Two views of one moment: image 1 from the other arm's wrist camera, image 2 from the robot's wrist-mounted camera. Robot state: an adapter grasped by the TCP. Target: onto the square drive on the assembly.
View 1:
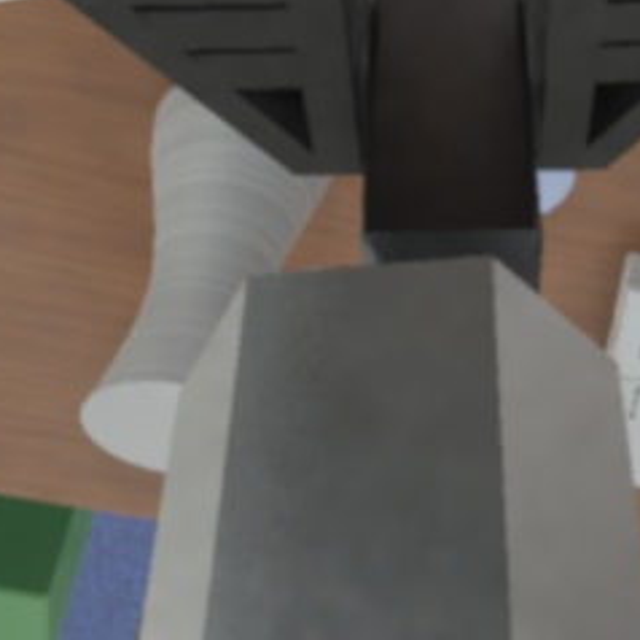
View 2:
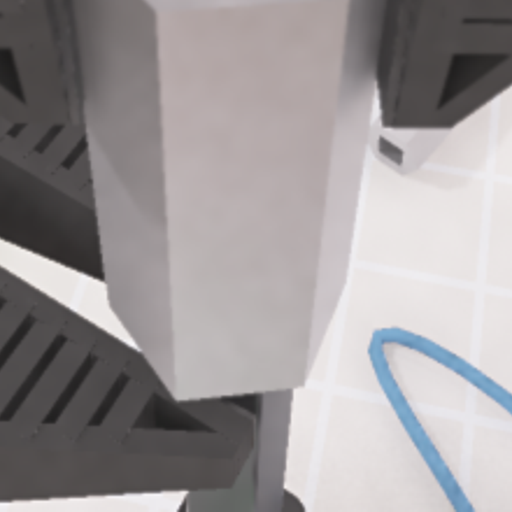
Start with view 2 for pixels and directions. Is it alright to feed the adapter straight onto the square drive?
No. Twist the adapter 5° clockwise, as seen from its tail end. Shift the adapter 1 mm to the right and 3 mm away from the viewer. Then push it straight on.
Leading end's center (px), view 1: (396, 373)
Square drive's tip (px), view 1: (452, 301)
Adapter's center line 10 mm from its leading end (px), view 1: (393, 574)
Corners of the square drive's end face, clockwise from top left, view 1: (374, 258), (529, 255), (524, 340), (381, 343)
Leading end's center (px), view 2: (228, 295)
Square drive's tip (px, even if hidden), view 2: (242, 294)
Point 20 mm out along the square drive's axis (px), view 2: (246, 170)
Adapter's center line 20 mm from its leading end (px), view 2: (230, 164)
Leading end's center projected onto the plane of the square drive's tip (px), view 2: (228, 318)
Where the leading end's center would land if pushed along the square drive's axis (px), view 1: (398, 302)

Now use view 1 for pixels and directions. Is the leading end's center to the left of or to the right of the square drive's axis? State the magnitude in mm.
3 mm left

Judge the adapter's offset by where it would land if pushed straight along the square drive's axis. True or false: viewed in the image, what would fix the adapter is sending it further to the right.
True
